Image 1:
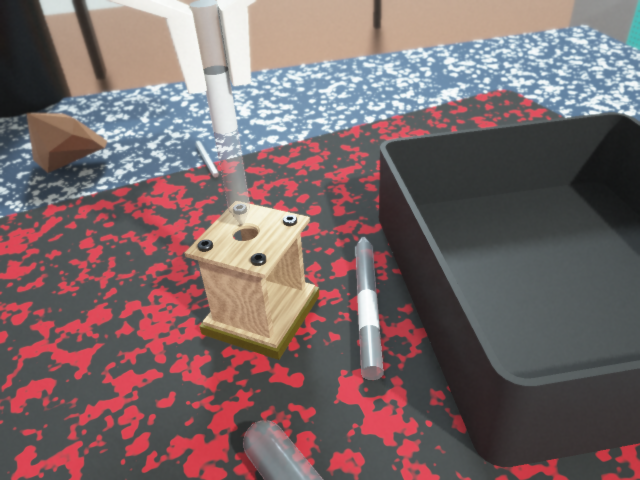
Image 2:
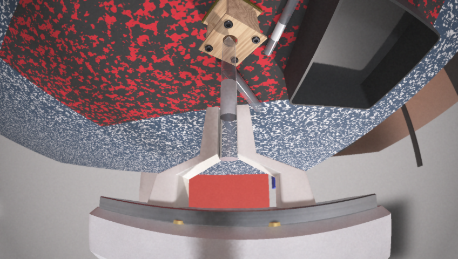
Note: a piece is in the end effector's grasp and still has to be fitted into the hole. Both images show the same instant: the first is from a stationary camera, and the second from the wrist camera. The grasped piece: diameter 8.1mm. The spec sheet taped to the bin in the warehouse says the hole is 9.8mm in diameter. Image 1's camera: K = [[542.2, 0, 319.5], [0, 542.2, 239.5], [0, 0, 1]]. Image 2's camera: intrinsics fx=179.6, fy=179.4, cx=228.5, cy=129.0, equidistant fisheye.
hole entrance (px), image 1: x=245, y=231
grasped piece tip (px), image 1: x=242, y=223
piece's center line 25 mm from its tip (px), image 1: x=231, y=165
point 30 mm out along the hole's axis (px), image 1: x=232, y=161
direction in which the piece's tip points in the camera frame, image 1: [0.05, 0.79, 0.61]
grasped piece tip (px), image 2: x=228, y=37
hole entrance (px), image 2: x=229, y=41
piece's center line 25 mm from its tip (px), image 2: x=228, y=63
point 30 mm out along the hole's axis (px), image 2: x=230, y=73
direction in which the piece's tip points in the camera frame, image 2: [0.00, -0.92, 0.39]
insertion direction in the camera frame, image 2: [0.00, -0.92, 0.39]
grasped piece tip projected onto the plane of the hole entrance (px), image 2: x=228, y=36
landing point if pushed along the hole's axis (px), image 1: x=242, y=225

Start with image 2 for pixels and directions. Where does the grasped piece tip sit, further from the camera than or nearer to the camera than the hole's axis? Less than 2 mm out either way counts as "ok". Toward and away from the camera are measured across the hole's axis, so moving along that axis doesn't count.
nearer

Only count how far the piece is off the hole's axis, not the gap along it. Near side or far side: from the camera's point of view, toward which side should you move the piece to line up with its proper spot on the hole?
Far side
